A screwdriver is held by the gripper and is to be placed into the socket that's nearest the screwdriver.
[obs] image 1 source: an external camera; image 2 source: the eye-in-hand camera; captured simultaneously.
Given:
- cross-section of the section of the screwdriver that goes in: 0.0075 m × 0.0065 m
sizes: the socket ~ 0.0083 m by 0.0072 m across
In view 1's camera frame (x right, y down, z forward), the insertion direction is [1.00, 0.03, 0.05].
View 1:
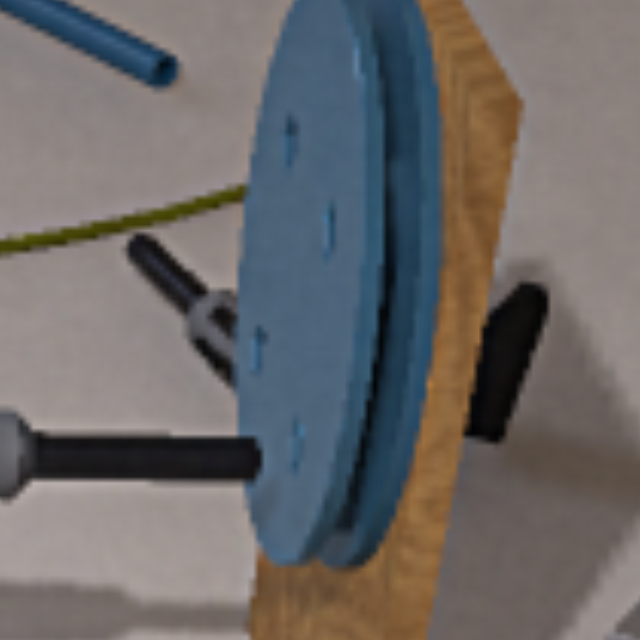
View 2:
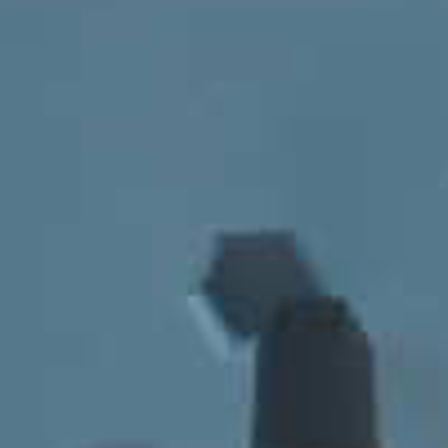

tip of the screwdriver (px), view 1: (256, 460)
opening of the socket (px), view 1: (295, 446)
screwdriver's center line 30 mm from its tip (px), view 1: (74, 456)
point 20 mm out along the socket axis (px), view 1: (174, 442)
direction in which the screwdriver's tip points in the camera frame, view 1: [1.00, 0.01, 0.08]
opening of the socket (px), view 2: (258, 298)
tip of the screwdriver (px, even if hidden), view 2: (314, 345)
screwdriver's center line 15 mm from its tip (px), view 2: (315, 427)
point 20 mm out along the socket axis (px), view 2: (239, 402)
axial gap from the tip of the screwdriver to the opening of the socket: 6.9 mm
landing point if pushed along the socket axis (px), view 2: (318, 312)
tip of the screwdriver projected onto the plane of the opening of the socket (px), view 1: (298, 462)

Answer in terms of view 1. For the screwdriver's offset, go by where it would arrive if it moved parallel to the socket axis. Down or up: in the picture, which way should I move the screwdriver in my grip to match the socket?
up

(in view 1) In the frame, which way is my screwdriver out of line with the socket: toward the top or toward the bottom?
bottom

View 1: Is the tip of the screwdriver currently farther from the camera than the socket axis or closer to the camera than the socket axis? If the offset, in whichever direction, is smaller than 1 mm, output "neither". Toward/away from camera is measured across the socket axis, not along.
closer

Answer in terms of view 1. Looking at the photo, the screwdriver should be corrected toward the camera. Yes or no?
No

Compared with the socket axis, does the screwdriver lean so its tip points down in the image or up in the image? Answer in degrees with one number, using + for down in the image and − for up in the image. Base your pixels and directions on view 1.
-1

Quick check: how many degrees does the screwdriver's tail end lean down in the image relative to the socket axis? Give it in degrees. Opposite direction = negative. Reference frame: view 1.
+1

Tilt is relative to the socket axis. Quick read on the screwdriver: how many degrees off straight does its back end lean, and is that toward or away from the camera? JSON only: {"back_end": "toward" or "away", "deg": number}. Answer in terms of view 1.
{"back_end": "toward", "deg": 2}

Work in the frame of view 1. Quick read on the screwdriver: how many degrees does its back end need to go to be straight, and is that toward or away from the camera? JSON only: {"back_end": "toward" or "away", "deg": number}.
{"back_end": "away", "deg": 2}

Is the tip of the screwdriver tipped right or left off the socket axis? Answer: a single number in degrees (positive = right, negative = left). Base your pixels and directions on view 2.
-2

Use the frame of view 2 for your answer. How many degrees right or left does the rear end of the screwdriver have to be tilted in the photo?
2° left.
